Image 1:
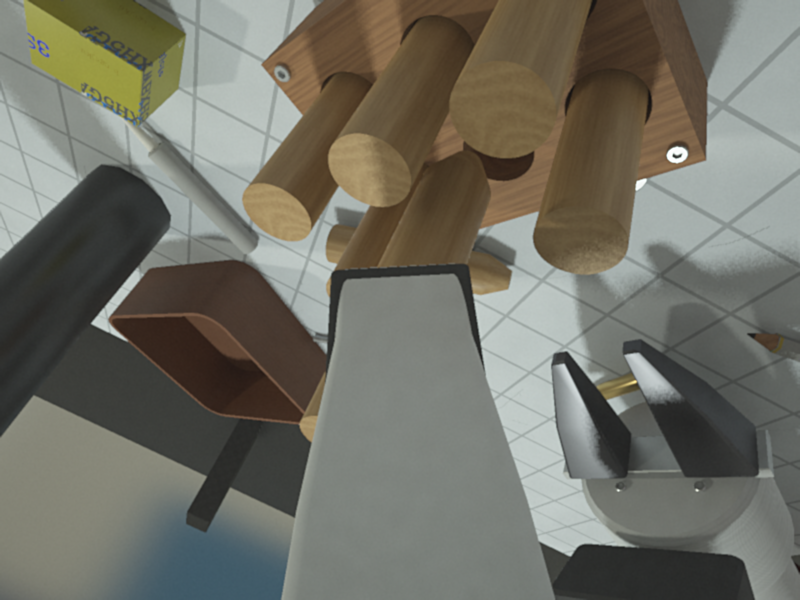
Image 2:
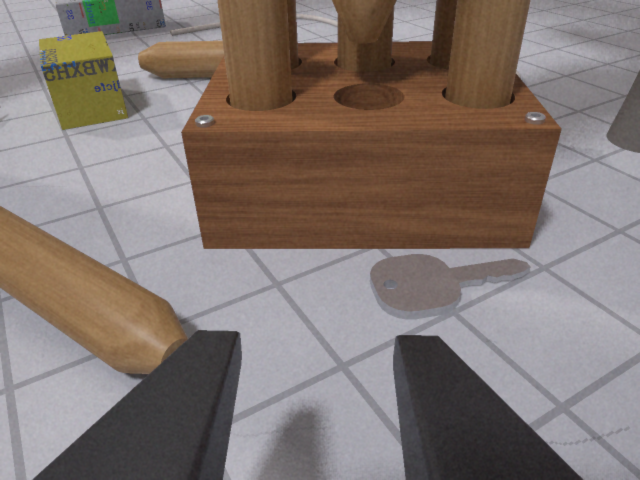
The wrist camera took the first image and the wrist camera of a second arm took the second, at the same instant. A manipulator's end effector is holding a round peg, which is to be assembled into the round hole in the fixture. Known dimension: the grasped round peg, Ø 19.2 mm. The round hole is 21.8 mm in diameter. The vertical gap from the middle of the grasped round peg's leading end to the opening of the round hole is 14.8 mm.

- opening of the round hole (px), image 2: [368, 96]
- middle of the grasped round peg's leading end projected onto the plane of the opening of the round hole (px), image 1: [479, 133]
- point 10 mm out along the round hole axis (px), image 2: [370, 63]
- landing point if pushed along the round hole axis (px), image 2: [361, 87]
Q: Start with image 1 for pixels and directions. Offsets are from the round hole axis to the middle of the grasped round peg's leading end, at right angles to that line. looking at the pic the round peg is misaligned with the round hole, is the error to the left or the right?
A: to the left
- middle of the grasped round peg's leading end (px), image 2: [363, 39]
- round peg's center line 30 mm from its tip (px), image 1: [435, 236]
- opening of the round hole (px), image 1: [498, 151]
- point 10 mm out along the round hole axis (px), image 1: [490, 172]
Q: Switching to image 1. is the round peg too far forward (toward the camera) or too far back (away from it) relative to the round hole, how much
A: too far forward, 4 mm
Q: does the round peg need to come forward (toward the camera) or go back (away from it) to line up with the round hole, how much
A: back, 4 mm
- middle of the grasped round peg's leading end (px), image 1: [466, 163]
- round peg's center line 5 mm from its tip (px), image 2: [363, 21]
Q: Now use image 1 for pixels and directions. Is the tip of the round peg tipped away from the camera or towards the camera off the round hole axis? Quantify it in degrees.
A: 0.0°
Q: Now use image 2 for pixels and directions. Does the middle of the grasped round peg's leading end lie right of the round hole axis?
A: no
